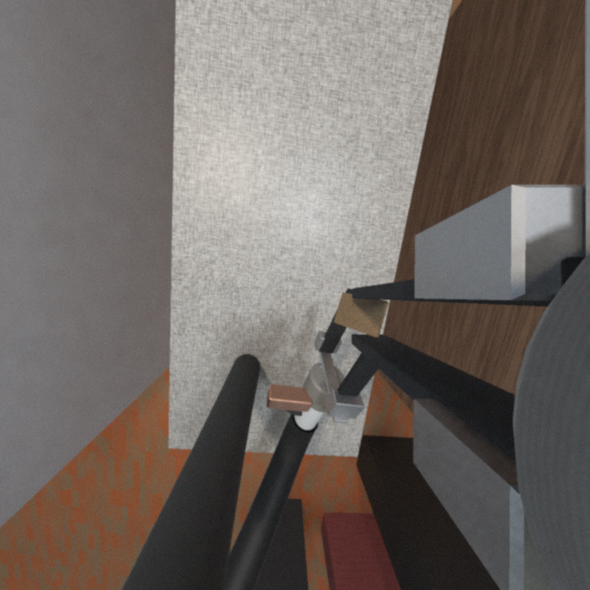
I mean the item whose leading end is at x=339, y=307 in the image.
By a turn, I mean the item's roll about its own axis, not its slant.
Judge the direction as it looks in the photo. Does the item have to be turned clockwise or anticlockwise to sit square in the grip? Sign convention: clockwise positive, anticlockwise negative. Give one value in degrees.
-13
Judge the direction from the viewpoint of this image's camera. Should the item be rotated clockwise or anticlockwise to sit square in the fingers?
anticlockwise
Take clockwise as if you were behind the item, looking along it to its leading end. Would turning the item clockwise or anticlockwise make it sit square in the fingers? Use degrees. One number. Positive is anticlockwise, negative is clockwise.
13
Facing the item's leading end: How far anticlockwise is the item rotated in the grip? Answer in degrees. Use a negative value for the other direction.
13
